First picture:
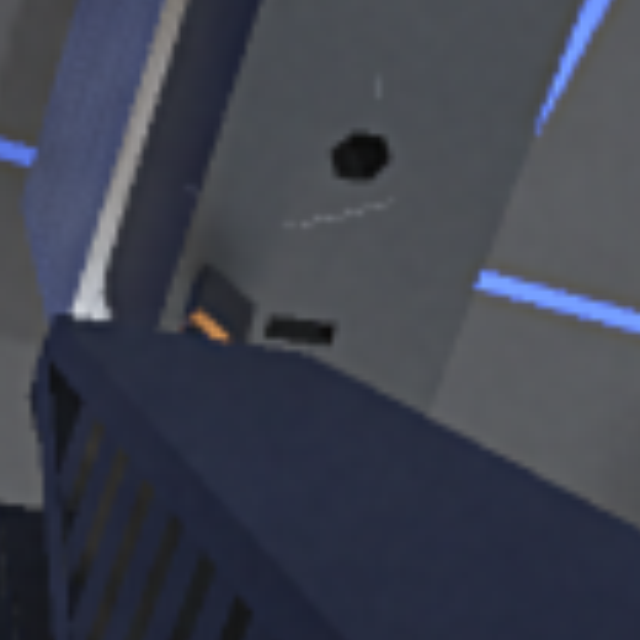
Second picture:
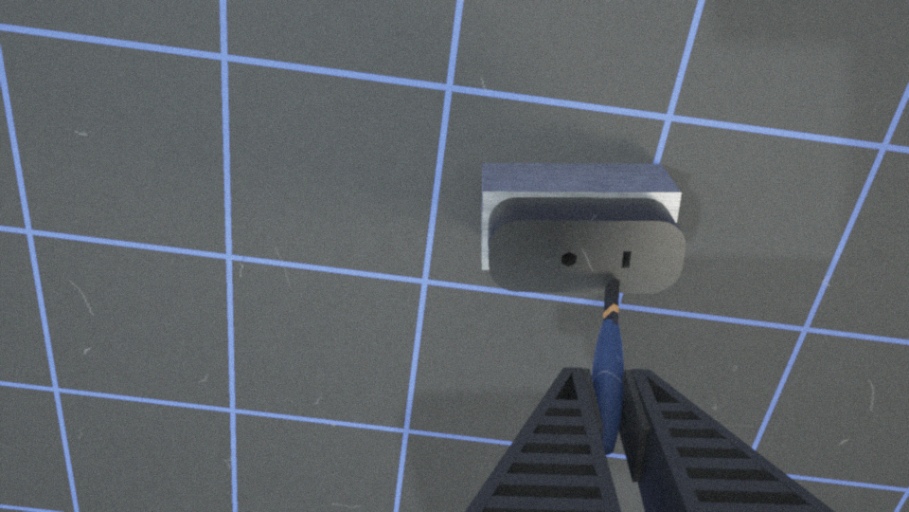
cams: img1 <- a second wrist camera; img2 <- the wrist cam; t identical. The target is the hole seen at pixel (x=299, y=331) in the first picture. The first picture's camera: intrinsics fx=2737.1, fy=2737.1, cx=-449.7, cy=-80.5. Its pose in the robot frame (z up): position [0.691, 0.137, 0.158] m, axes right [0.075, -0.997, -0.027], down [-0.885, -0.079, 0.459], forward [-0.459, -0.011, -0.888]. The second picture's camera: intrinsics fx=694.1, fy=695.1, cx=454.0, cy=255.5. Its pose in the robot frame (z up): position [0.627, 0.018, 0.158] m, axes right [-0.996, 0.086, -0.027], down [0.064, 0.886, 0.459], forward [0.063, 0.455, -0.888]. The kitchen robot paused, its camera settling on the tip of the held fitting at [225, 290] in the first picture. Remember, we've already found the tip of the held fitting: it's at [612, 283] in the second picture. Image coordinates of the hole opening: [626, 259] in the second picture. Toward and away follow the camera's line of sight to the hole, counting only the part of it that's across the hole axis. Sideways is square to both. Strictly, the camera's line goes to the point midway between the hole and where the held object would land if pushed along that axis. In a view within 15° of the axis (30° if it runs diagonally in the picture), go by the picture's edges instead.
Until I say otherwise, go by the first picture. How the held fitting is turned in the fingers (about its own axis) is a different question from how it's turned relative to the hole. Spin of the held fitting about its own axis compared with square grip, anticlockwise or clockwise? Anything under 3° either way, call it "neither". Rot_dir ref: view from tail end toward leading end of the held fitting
Clockwise

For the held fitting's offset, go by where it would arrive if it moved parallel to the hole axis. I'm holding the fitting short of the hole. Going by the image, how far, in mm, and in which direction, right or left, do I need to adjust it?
3 mm, right

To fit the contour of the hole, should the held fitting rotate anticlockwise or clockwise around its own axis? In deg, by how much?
Anticlockwise, 28°

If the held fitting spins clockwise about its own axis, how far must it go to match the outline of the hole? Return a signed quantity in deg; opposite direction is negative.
-28

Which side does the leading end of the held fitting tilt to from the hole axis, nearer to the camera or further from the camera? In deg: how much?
Further, 18°

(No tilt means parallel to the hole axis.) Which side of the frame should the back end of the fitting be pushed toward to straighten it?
Right

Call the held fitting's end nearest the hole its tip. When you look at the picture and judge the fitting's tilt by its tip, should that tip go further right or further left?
The tip should go further left.

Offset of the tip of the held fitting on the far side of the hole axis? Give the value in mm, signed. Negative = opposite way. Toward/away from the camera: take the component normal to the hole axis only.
-5

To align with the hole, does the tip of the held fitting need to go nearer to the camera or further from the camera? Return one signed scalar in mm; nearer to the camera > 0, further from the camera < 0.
-5
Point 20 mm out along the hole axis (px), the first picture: [382, 559]
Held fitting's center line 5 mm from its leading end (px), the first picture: [217, 322]
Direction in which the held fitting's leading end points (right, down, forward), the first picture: [0.32, -0.23, 0.92]
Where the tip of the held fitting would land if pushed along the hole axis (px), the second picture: [611, 281]
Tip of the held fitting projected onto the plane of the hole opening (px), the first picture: [222, 282]

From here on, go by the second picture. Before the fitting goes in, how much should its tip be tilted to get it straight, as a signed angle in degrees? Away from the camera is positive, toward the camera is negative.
+14°

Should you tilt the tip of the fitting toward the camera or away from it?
away

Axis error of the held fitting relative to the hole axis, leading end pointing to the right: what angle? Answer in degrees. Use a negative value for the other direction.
16

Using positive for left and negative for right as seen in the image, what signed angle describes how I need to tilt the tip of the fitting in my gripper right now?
16°
